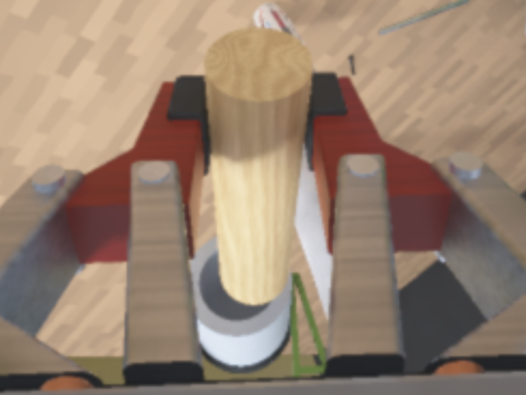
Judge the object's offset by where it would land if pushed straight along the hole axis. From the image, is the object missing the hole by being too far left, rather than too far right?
No

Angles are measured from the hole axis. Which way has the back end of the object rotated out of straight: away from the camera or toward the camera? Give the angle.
Away from the camera, 2.9°

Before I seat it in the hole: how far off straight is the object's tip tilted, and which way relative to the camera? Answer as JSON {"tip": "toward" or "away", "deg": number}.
{"tip": "toward", "deg": 2.9}

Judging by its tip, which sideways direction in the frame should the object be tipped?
Right

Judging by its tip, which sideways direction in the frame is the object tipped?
Left

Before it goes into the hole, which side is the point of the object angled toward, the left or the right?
It's angled toward the left.
